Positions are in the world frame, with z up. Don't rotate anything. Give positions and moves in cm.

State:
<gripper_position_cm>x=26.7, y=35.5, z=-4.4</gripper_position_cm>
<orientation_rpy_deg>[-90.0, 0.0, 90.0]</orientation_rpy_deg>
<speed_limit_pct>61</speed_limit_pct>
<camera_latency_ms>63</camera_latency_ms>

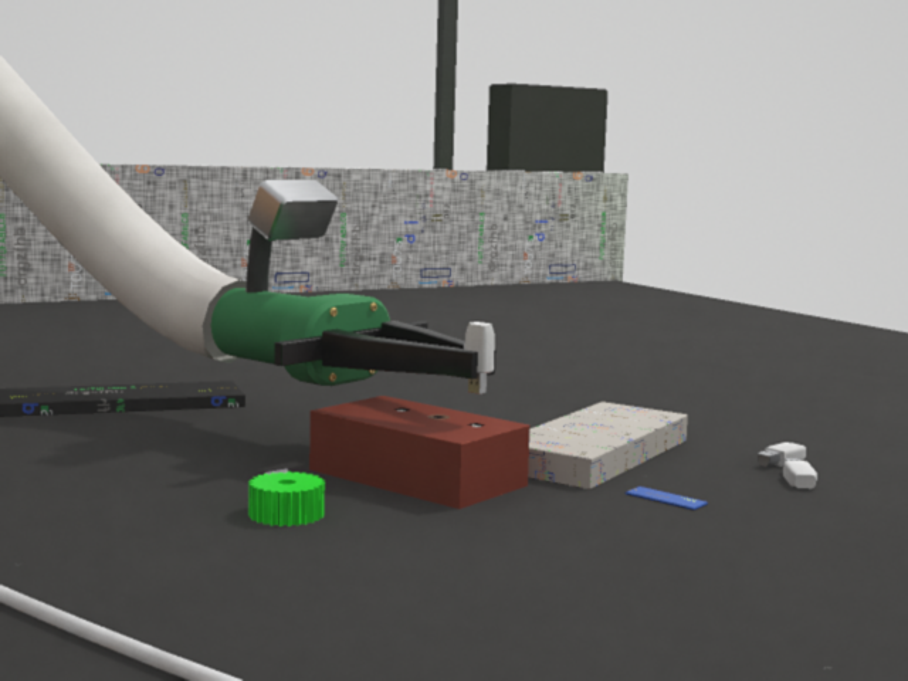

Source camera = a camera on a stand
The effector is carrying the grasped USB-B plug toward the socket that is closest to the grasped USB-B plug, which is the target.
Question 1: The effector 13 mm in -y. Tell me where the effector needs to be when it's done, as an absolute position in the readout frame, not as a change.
x=26.7, y=34.2, z=-4.4
